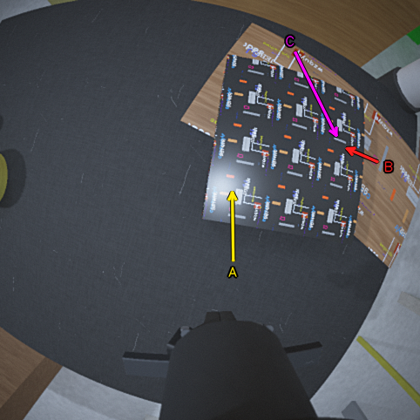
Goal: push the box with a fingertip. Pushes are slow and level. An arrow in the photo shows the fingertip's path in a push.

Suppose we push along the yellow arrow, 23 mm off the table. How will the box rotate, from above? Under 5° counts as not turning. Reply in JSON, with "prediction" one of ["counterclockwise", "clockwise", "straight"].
{"prediction": "clockwise"}
